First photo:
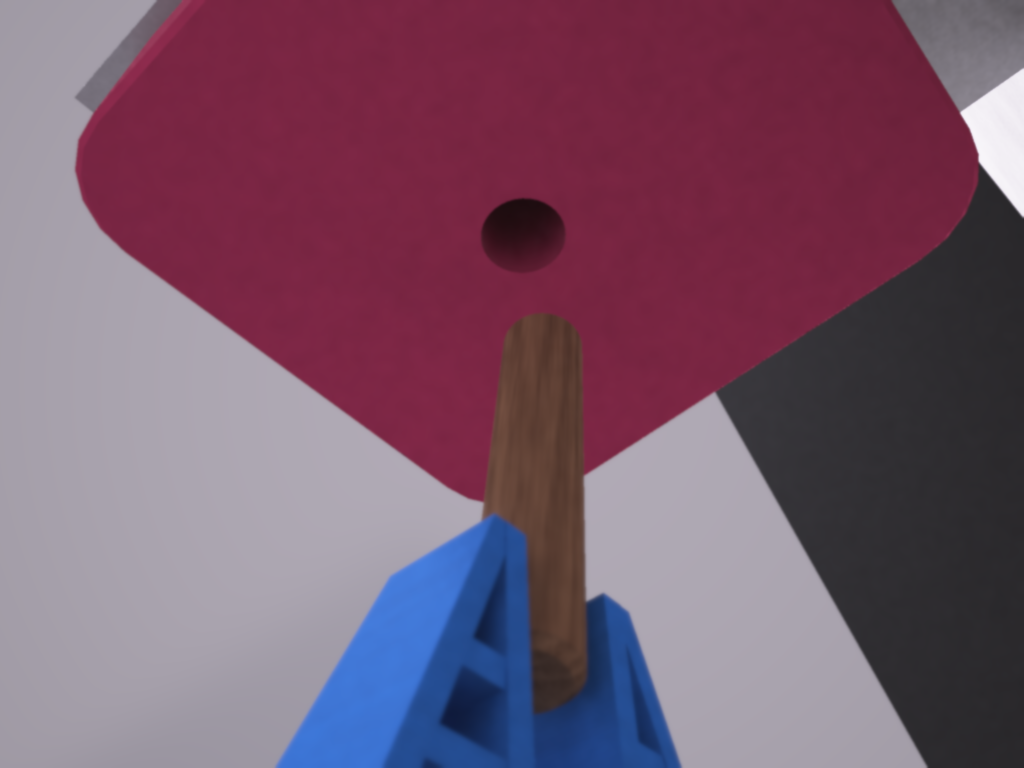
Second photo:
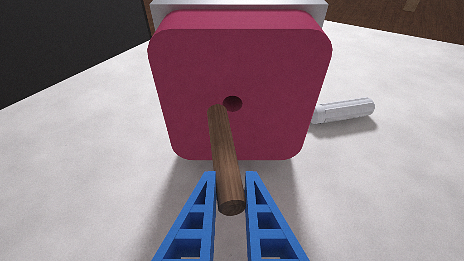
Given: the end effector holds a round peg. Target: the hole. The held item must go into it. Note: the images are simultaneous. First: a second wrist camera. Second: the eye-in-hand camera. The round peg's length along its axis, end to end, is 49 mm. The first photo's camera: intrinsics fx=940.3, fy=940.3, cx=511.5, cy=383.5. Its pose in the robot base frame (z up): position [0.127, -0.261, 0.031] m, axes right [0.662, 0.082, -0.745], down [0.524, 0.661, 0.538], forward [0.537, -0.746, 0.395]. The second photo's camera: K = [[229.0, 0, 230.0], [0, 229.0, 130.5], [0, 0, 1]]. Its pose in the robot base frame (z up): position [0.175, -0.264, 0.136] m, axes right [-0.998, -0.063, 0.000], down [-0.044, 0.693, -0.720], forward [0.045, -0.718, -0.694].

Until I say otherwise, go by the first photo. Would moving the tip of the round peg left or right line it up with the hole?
Left

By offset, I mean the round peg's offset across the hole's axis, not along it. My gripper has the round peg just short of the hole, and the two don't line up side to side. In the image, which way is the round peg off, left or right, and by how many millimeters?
Right, 1.0 mm
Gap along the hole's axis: 10.7 mm

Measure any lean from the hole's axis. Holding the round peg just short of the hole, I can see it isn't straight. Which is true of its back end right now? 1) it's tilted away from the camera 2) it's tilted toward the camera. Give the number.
2

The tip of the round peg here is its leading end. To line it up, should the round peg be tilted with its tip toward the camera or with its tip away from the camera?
Tilt it 6.8° with its tip toward the camera.
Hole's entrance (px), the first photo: (523, 236)
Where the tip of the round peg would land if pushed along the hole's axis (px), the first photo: (537, 293)
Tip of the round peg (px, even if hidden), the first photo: (542, 343)
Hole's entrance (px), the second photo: (232, 104)
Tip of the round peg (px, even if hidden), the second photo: (216, 110)

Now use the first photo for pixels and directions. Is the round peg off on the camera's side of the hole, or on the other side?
the other side

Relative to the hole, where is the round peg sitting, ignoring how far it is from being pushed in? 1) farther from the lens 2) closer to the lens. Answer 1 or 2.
1
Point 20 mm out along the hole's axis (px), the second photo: (232, 131)
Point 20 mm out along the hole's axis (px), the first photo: (532, 333)
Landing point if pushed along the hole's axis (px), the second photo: (217, 97)
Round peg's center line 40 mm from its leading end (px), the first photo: (529, 588)
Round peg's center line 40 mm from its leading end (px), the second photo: (228, 184)
